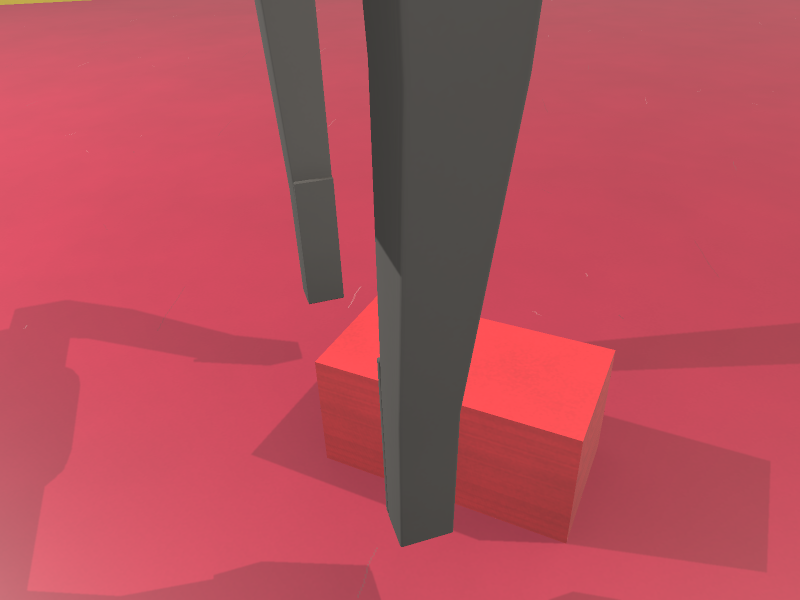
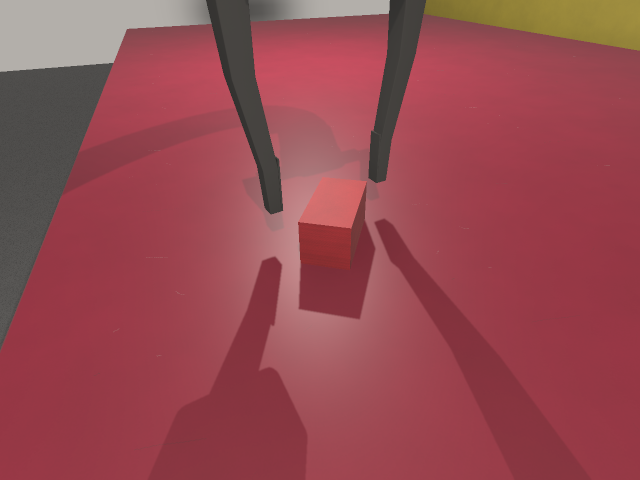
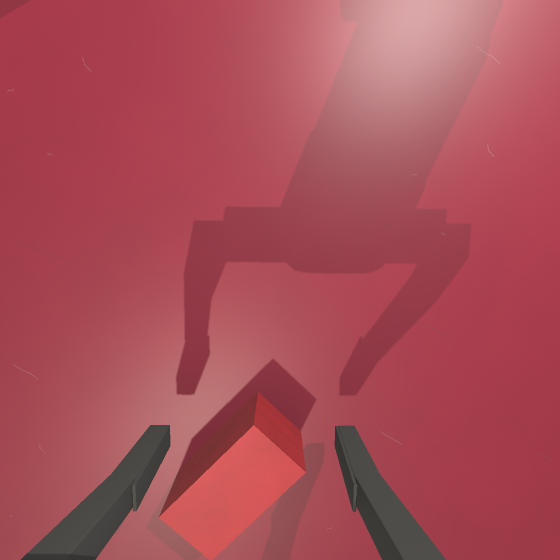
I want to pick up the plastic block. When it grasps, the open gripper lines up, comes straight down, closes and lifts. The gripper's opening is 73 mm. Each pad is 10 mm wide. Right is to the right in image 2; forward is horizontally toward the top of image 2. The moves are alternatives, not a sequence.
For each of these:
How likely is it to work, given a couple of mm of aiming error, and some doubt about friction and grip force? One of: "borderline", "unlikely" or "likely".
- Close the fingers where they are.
unlikely
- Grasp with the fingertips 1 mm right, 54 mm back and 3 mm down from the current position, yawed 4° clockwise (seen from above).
unlikely
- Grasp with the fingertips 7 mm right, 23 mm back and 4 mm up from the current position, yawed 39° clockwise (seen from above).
likely
